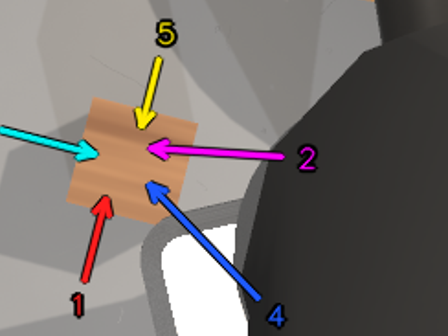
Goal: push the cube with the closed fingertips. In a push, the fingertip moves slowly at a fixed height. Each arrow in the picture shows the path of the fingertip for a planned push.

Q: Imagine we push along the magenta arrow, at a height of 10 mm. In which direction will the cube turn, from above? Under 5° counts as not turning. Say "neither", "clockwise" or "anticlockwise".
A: anticlockwise
